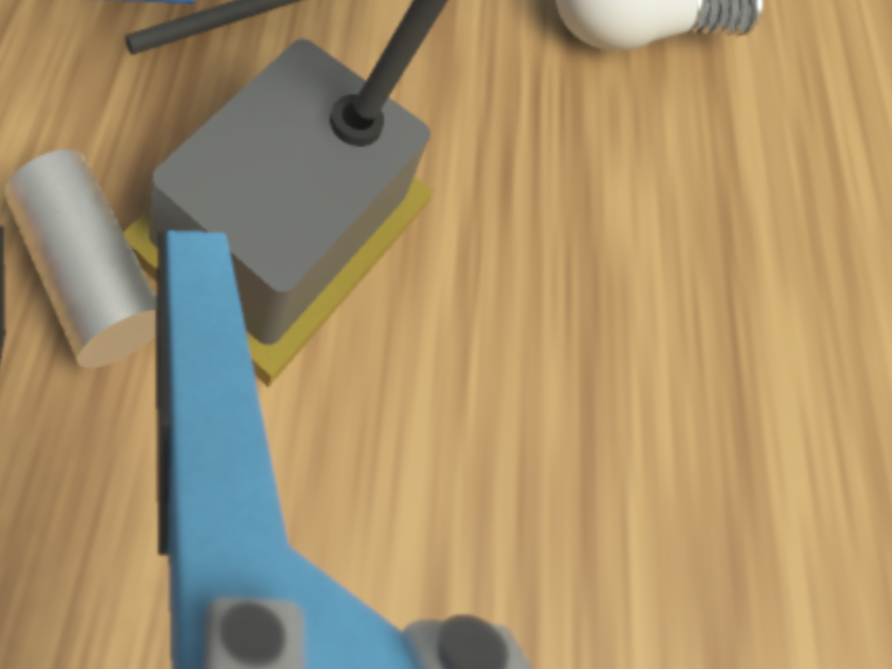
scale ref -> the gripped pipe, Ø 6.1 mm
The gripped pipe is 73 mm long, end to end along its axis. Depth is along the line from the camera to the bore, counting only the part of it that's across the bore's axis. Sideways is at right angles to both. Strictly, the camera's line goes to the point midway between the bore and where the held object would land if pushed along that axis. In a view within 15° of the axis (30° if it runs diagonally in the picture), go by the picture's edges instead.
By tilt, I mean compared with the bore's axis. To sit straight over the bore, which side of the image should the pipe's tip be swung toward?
Right
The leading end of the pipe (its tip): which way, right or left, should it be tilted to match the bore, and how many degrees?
Right, 8°
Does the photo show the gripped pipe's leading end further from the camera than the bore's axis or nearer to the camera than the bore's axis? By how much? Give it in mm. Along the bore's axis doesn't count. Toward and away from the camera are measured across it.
2.0 mm further
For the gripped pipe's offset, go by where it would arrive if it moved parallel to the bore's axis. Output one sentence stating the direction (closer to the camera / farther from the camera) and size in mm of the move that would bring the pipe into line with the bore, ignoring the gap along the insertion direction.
Move it 2.0 mm closer to the camera.
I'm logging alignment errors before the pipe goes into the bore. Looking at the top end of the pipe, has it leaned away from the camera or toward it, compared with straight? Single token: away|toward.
away
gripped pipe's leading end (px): [366, 107]
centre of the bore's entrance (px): [358, 116]
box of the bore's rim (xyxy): [341, 102, 374, 130]
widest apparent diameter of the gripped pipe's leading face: 28 px
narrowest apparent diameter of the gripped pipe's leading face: 20 px
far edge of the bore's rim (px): [362, 103]
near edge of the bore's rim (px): [354, 128]
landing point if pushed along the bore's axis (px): [365, 111]
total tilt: 10°
